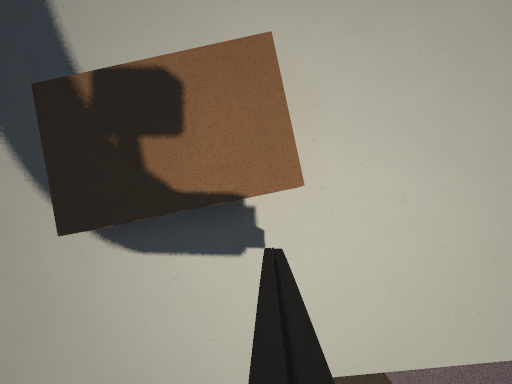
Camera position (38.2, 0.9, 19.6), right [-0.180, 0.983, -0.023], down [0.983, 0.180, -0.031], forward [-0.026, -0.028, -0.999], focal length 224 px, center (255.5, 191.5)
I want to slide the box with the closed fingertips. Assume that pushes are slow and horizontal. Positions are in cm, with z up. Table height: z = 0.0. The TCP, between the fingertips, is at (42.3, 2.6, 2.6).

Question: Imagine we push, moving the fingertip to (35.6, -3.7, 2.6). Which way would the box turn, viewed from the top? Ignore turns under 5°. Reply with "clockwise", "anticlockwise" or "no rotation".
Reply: anticlockwise
